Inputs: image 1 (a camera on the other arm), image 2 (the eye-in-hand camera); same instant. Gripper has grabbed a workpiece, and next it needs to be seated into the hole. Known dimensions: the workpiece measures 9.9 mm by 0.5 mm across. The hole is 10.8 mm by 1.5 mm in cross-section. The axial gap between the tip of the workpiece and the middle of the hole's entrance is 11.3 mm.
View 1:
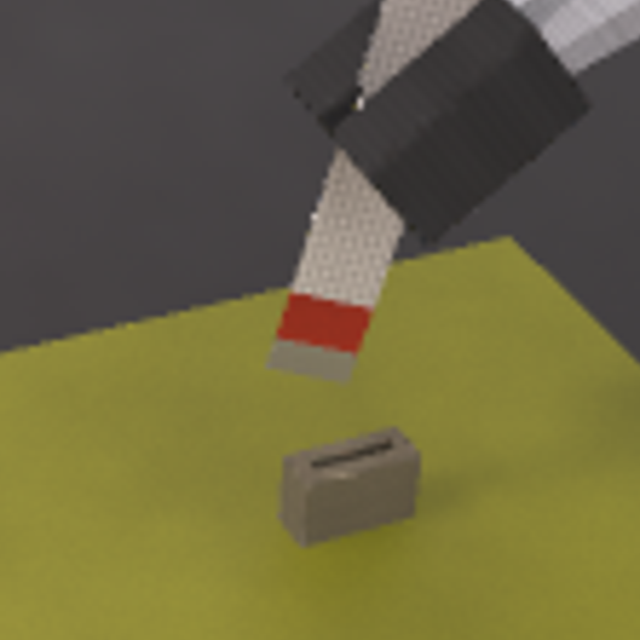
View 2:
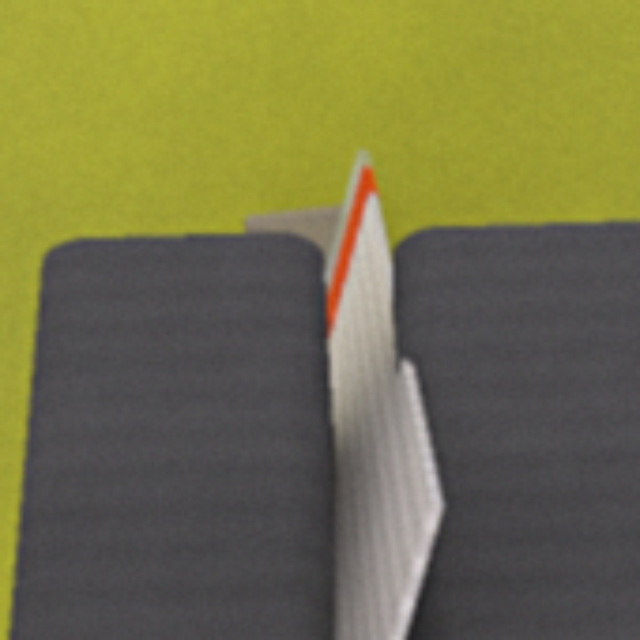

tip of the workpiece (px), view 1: (307, 375)
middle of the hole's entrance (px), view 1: (352, 453)
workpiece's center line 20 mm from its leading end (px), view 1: (358, 221)
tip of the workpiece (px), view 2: (339, 240)
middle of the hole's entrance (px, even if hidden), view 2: (311, 344)
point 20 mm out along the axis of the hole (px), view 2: (293, 363)
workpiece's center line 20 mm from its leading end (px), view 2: (354, 357)
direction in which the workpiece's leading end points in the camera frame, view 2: [-0.05, -0.30, 0.95]
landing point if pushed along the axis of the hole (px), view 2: (345, 242)
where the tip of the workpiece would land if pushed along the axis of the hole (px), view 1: (300, 452)

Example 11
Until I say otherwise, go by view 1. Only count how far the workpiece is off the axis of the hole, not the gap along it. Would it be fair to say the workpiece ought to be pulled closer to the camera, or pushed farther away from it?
pushed

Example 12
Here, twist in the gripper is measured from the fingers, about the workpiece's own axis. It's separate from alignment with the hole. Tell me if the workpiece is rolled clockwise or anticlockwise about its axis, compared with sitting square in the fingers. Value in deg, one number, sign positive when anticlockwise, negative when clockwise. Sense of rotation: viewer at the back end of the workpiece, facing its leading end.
-16

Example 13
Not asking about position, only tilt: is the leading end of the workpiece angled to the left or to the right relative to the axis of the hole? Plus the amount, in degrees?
12 degrees left

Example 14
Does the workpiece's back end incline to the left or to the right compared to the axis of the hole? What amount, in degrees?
12 degrees right

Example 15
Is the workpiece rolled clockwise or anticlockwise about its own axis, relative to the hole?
clockwise

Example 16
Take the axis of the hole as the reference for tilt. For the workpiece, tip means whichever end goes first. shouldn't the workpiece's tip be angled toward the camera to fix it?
no

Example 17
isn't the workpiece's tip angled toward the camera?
yes

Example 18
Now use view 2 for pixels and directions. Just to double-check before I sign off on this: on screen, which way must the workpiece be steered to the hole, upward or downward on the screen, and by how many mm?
Downward, 6 mm
